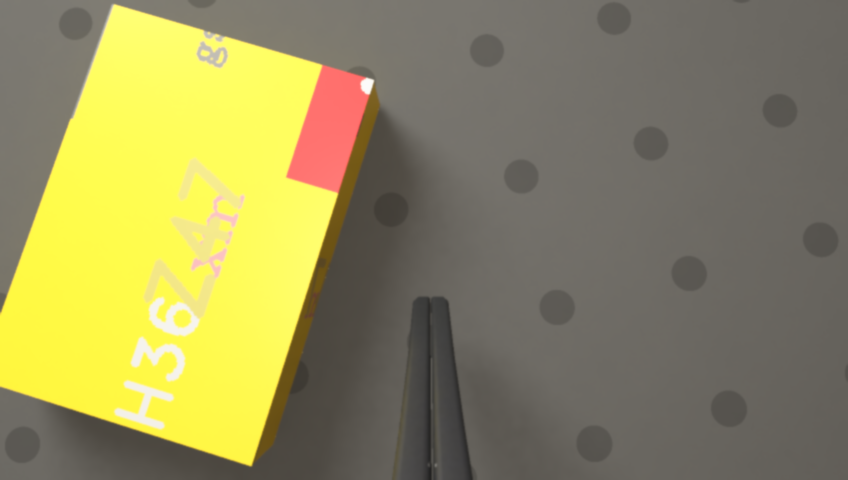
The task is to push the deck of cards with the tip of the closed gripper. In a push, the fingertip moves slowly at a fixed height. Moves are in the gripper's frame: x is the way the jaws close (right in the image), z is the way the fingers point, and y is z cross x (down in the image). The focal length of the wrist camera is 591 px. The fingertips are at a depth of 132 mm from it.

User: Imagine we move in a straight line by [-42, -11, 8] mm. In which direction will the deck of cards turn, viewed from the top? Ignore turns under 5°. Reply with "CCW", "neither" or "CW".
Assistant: neither
